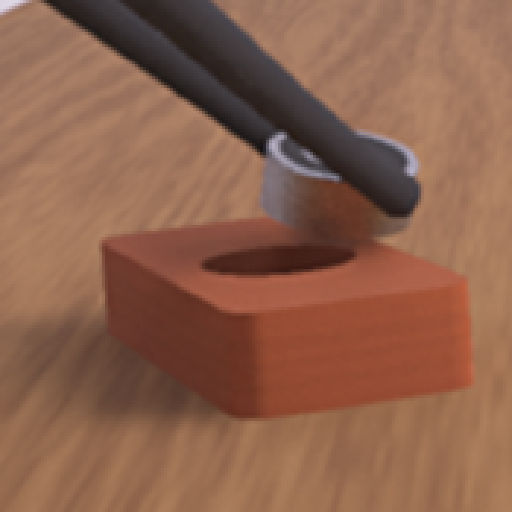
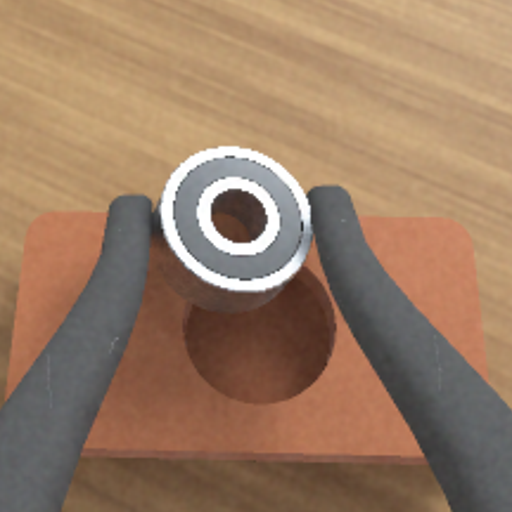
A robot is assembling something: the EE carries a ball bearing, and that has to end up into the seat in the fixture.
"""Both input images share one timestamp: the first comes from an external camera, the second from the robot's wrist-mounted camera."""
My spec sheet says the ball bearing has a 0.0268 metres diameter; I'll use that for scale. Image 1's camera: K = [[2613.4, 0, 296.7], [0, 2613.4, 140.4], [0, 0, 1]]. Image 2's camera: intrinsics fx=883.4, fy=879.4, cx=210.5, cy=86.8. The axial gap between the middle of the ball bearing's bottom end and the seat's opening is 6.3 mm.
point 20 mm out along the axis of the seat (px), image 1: (270, 145)
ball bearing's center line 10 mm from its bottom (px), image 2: (237, 217)
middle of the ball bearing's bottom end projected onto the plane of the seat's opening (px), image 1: (338, 244)
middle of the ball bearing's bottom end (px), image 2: (223, 239)
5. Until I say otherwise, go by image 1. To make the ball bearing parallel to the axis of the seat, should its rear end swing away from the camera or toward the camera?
away
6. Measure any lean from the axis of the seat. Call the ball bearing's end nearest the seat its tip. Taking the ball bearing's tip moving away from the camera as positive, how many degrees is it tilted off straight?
12.2°
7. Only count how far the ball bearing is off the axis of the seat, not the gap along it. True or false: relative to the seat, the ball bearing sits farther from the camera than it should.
True
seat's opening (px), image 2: (259, 324)
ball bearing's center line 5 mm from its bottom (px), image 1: (339, 183)
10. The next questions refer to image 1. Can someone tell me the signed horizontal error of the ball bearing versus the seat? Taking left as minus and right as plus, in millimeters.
+10.5 mm
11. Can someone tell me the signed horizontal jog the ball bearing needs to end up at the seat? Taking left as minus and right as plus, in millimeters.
-10.5 mm
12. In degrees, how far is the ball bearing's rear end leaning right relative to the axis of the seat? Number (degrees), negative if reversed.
10.5
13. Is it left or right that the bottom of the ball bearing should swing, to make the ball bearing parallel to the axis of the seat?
right
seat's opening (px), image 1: (278, 260)
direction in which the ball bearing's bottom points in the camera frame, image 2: [-0.24, 0.53, 0.81]
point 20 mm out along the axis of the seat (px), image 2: (262, 296)
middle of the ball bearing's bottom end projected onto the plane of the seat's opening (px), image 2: (223, 250)
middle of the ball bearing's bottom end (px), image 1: (336, 209)
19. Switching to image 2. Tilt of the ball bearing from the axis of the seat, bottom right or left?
left
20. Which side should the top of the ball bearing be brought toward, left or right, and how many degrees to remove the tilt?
Left, 15.0°
